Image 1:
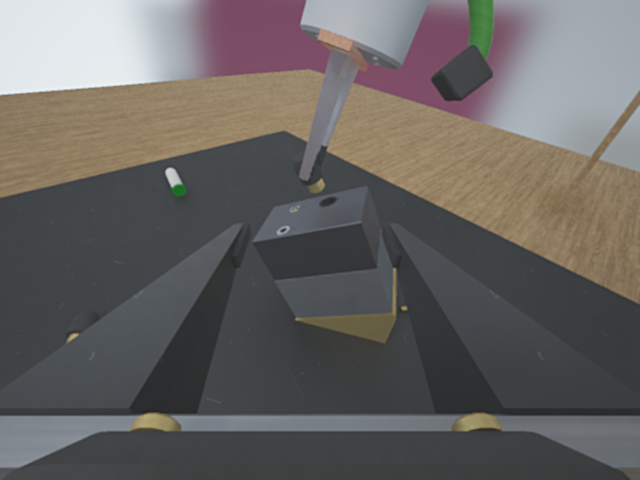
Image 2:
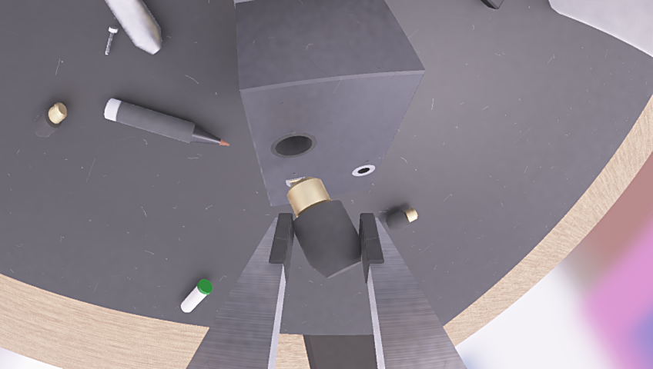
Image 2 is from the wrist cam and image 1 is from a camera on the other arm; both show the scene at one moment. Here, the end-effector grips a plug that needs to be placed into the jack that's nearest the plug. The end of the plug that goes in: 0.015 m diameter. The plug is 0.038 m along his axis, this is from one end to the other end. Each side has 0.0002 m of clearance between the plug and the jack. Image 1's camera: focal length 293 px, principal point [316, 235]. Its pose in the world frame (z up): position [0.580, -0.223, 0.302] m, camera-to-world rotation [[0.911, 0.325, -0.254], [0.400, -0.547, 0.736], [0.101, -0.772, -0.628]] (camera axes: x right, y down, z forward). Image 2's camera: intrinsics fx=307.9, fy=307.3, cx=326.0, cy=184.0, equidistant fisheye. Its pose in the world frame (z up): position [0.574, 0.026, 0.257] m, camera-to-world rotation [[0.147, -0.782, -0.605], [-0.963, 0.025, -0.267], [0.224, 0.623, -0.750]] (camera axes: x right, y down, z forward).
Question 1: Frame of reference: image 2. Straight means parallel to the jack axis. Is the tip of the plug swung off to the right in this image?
No.

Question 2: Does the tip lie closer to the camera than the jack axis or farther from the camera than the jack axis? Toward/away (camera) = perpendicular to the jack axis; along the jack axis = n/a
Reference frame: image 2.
farther

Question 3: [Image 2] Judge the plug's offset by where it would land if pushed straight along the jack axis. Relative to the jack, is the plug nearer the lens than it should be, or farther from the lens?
Farther

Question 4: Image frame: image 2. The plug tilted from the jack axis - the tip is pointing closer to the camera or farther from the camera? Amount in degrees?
closer, 1 degree

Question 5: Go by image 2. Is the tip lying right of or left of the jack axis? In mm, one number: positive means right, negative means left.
0

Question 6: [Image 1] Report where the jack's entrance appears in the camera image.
[328, 201]

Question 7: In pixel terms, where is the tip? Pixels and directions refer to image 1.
[317, 189]

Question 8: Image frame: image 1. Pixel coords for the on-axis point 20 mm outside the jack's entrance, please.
[320, 183]

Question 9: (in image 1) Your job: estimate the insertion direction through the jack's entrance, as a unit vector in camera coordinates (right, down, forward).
[0.35, 0.79, 0.51]

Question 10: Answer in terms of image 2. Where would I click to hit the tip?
[302, 184]

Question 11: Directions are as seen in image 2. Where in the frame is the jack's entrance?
[293, 146]

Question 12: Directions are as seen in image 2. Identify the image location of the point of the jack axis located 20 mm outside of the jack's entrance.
[303, 190]

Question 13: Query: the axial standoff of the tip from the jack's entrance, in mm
15 mm

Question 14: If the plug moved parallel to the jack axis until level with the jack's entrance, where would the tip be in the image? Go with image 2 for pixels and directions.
[295, 151]

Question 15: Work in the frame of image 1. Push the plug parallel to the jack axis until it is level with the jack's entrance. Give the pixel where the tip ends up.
[323, 203]

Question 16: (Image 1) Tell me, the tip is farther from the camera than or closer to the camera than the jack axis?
farther

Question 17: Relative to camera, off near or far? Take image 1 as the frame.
Far
